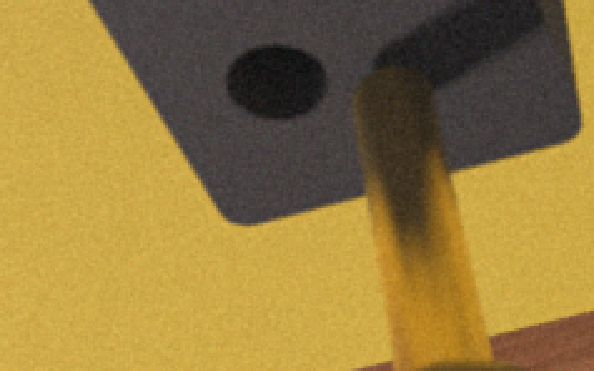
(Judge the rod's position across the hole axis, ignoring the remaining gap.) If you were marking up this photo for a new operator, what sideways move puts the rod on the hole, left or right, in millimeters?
Left, 9.5 mm
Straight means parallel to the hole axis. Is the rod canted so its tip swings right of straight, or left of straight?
Left
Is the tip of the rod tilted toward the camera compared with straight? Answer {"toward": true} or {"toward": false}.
{"toward": false}
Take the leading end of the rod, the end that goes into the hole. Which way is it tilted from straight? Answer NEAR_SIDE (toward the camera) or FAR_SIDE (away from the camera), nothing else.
FAR_SIDE
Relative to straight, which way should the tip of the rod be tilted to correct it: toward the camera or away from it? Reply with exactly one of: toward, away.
toward
